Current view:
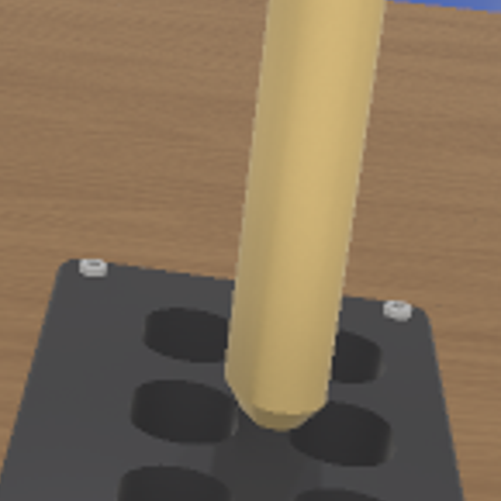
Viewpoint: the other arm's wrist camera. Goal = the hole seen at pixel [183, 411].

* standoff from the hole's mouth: 0 mm
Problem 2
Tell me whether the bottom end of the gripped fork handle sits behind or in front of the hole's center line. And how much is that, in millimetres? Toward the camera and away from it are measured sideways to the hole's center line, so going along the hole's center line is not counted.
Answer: behind, 3 mm
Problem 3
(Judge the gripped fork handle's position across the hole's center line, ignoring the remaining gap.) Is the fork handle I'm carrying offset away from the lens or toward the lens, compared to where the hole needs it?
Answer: It's offset away from the lens.
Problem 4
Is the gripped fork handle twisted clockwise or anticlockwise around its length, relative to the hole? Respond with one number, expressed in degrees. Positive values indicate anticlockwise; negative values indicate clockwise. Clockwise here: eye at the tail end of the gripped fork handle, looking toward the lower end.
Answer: +25
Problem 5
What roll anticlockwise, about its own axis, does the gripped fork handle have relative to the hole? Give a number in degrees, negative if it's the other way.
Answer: +25
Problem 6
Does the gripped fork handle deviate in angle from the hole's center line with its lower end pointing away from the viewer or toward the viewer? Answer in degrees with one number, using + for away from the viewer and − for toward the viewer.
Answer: +1
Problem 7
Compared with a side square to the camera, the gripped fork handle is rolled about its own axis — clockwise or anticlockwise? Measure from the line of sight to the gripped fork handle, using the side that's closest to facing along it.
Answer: anticlockwise
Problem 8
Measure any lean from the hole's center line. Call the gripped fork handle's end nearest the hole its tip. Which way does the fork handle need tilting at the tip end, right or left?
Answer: Left
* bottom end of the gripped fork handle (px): x=270, y=413
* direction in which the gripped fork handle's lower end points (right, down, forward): [-0.09, 0.86, 0.50]
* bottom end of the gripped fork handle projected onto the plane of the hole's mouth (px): x=270, y=415
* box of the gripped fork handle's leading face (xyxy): [240, 397, 301, 429]
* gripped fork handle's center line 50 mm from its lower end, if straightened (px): x=334, y=47
